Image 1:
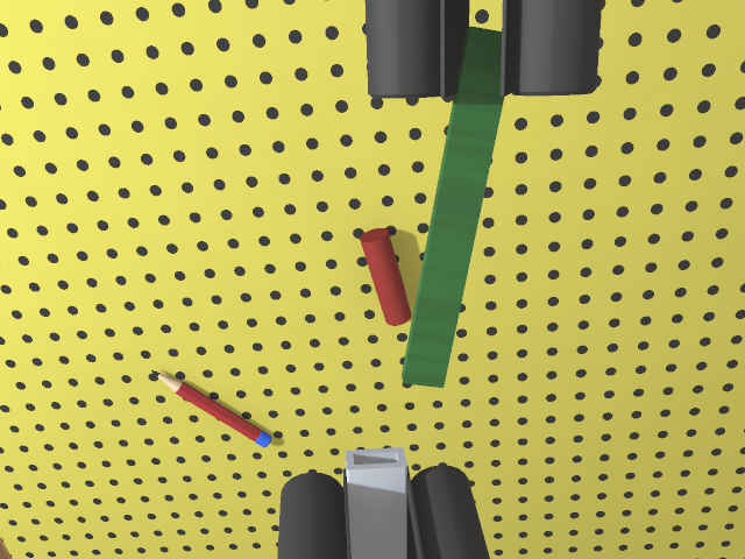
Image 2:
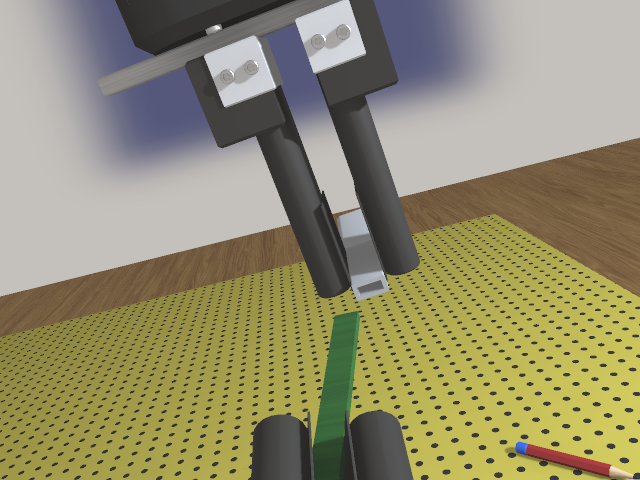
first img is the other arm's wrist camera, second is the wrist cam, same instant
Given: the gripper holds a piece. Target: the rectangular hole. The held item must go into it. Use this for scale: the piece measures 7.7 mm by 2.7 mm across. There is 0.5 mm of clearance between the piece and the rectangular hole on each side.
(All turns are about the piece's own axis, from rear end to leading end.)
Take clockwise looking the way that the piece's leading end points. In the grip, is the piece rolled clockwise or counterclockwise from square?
counterclockwise

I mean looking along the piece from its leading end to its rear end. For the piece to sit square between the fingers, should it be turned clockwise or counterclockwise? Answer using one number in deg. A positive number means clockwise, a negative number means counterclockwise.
-20

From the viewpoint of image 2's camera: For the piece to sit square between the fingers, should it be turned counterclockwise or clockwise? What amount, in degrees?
20° clockwise

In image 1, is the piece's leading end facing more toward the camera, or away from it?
away
